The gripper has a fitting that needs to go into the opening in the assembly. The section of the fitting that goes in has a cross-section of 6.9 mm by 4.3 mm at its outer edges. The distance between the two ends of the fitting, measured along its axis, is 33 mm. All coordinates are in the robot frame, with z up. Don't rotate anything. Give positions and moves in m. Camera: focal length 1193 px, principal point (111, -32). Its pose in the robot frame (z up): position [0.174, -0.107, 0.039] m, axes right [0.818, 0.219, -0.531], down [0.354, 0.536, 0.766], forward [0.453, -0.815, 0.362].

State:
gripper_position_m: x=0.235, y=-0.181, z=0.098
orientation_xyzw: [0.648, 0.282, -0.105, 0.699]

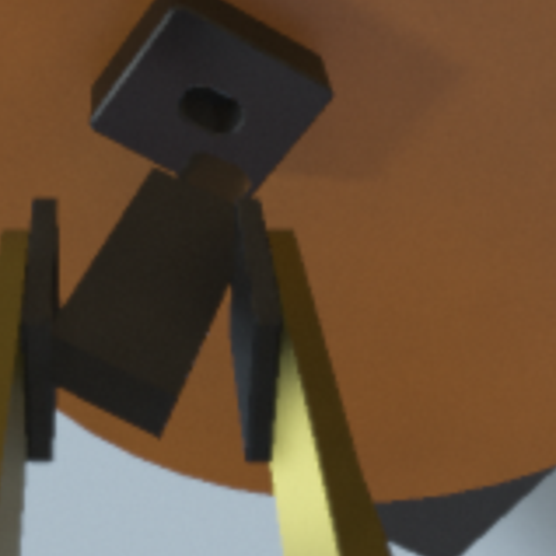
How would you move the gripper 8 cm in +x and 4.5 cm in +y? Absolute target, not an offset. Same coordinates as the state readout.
x=0.315, y=-0.136, z=0.098
